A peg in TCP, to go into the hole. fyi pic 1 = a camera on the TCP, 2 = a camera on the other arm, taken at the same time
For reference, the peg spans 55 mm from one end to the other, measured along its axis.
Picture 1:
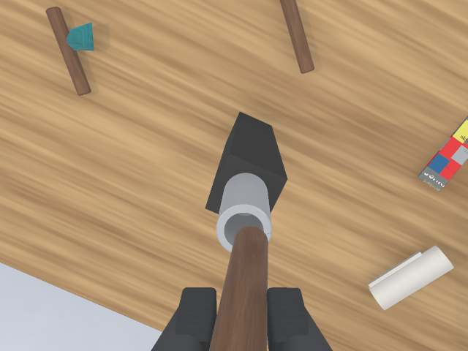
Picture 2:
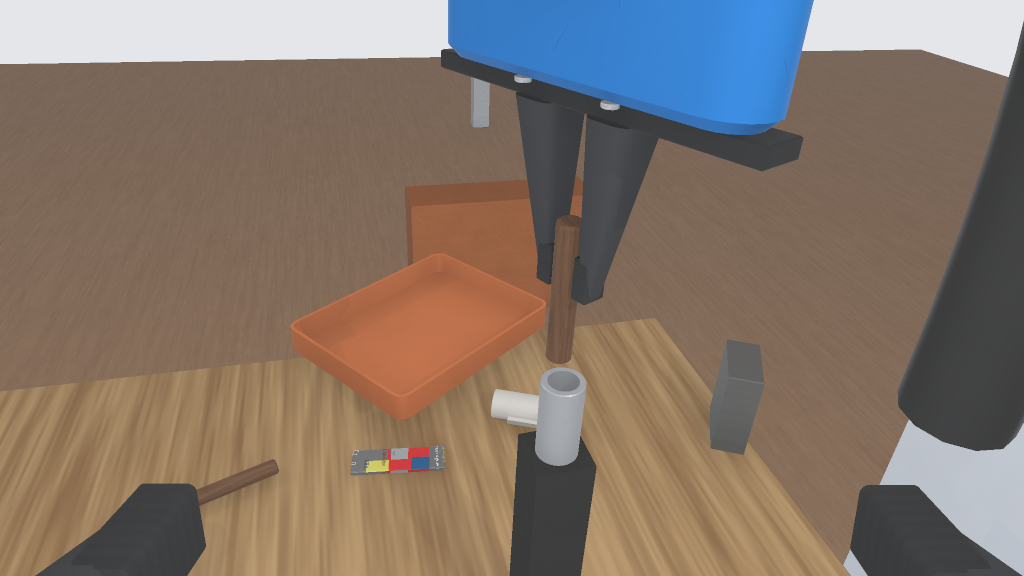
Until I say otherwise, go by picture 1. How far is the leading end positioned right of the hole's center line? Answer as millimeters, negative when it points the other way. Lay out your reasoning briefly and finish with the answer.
Leading end at (251, 241), hole at (243, 231)
Gap along the axis ≈ 10.1 mm
Pushed straight in, it lands at (251, 226)
Its miss has a component of 7.2 px right
Scale that way ≈ 3.41 px/mm
Offset = 7.2 / 3.41 = 2.1 mm
=> 2.1
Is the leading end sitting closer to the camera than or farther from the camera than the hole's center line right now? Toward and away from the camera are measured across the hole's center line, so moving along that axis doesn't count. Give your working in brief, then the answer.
Picture 1: leading end at (251, 241), hole at (243, 231)
Picture 2: leading end at (558, 357), hole at (563, 381)
Let g be the gap along the axis, d the offset away from picture 1's camera, and s the offset to the right in picture 1
s ≈ 2.1 mm
In picture 1 it looks 2.6 mm out along the axis: 0.41 g + 0.91 d - 0.02 s = 2.6
In picture 2 it looks 8.1 mm out along the axis: 0.78 g + 0.45 d + 0.43 s = 8.1
Solving: g = 10.2 mm, d = -1.7 mm
=> Closer
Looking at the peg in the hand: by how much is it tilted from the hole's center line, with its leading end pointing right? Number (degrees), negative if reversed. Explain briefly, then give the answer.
Leading end at (251, 241)
30 mm back along its center line: (244, 302)
If it were straight, that would be at (250, 308)
The difference has a component of 7.0 px left
At about 5.14 px/mm, that's 7.0 / 5.14 = 1.4 mm
Its rear end leans asin(1.4 / 30) = 3° that way, so its leading end points right
=> 3
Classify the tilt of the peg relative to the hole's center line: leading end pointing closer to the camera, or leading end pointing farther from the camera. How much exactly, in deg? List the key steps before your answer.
If it were straight, the peg would be seen about 26° from end-on
It's seen about 23° from end-on
Its rear end leans 26 - 23 = 3° closer to the camera, so its leading end points farther from the camera
=> Farther, 3°
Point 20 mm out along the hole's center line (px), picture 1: (242, 264)
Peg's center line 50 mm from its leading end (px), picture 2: (570, 233)
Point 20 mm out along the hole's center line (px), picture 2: (568, 335)
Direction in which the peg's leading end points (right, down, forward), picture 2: [-0.03, 0.82, 0.57]
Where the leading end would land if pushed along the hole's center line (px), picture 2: (556, 379)
